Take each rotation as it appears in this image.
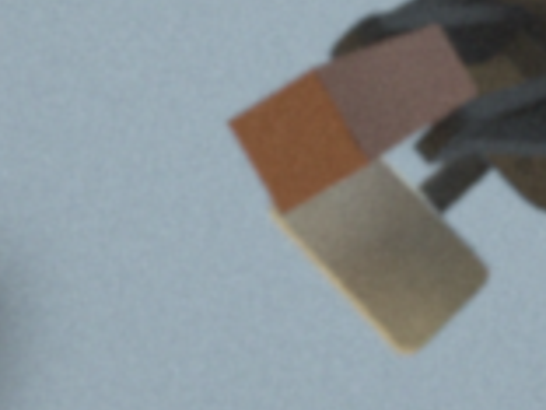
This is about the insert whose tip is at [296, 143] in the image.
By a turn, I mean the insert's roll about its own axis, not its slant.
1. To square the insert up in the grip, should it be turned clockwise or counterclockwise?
Counterclockwise

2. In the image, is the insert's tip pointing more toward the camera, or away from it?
Toward
